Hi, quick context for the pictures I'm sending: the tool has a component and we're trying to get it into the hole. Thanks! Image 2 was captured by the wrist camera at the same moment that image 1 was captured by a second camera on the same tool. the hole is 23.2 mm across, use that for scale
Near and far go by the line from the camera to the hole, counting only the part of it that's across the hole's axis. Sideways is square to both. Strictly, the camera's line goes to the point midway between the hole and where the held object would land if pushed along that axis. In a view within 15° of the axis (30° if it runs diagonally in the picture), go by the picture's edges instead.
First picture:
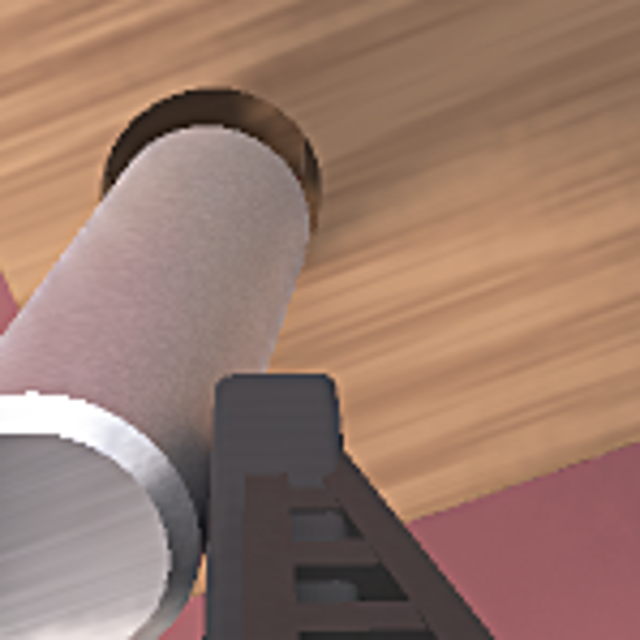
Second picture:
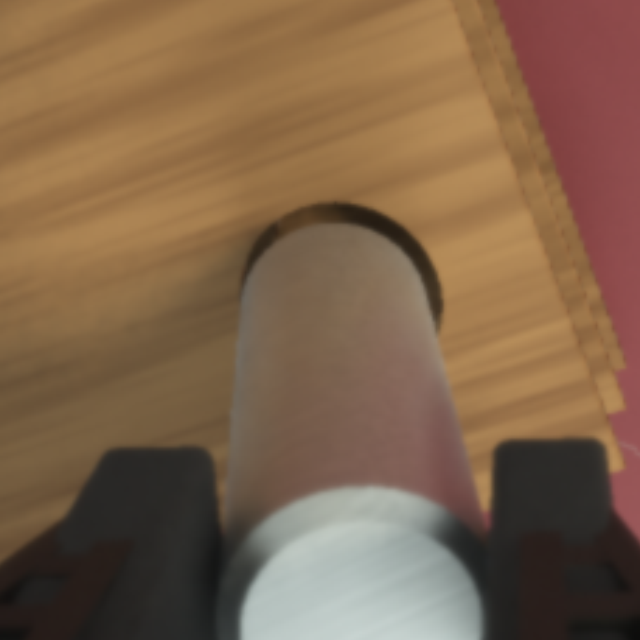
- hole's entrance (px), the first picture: (211, 197)
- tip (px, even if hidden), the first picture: (213, 219)
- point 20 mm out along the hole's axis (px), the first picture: (220, 260)
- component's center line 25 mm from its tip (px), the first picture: (168, 303)
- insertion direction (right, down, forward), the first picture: [-0.05, -0.40, 0.91]
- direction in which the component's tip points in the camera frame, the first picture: [0.15, -0.39, 0.91]
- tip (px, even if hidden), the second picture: (334, 307)
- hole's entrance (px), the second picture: (340, 302)
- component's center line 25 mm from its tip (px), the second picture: (341, 390)
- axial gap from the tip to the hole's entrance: 4.6 mm
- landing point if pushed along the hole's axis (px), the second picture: (341, 295)
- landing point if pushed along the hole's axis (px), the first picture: (211, 205)
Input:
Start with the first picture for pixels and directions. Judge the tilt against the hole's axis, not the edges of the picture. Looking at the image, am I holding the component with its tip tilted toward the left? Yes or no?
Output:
No
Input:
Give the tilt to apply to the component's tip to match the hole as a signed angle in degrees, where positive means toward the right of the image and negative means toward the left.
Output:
-11°
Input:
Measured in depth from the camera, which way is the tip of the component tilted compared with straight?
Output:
Away from the camera
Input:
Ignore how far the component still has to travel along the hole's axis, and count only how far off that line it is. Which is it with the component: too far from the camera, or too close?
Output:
Too far from the camera, 0.9 mm.
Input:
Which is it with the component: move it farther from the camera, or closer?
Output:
Move it closer to the camera, 0.9 mm.
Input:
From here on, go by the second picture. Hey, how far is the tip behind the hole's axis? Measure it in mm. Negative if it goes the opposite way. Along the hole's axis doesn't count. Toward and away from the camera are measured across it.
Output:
-0.8
